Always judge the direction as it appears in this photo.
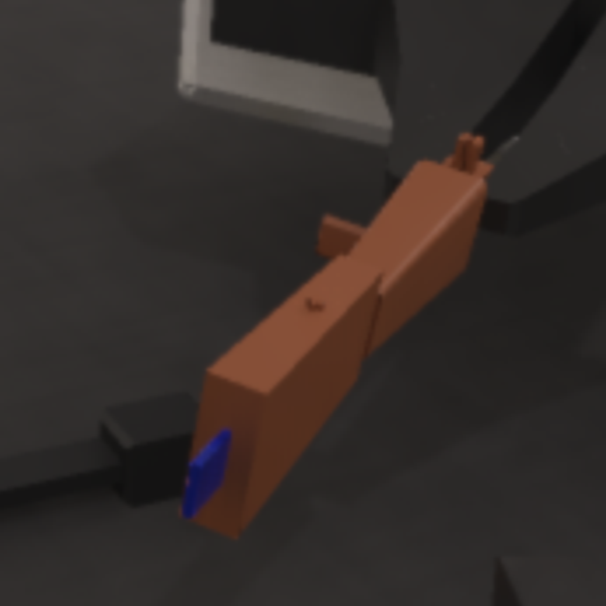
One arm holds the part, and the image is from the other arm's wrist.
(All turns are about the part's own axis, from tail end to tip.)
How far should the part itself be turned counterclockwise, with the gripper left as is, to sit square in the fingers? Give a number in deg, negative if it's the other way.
5.4
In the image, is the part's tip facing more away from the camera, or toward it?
toward
